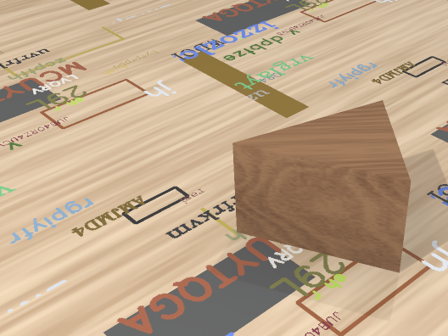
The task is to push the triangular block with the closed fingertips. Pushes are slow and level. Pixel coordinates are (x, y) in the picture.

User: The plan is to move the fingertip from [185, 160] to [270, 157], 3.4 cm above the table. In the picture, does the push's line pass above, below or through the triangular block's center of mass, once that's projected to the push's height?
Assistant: Through it

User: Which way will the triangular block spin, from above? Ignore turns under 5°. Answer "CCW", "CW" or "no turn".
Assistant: no turn
